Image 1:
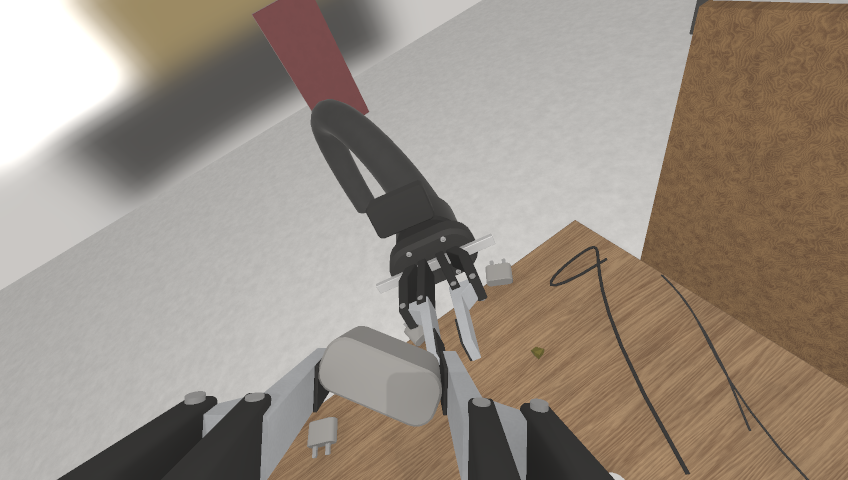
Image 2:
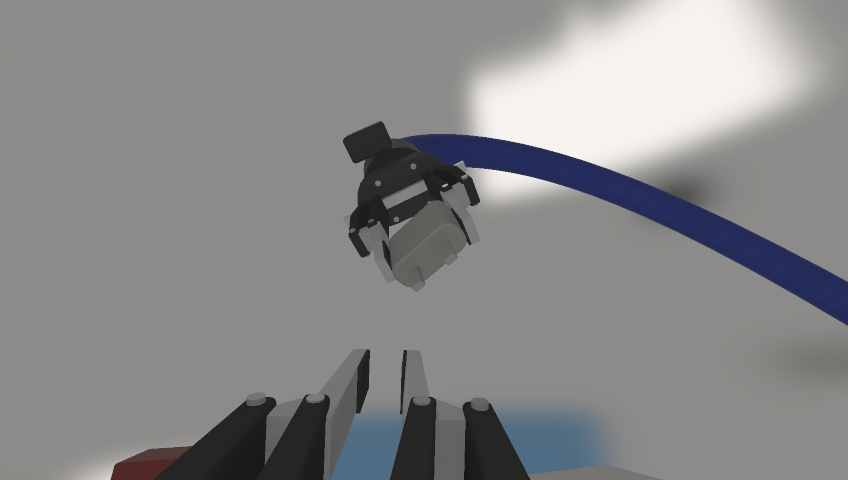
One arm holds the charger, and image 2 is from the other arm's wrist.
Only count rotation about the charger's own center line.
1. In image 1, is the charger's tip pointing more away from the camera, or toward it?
away
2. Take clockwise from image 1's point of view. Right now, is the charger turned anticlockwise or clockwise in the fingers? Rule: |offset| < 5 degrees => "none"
clockwise
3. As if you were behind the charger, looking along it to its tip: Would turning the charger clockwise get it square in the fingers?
no
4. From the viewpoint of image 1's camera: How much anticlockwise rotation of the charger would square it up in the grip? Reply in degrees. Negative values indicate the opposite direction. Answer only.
+20
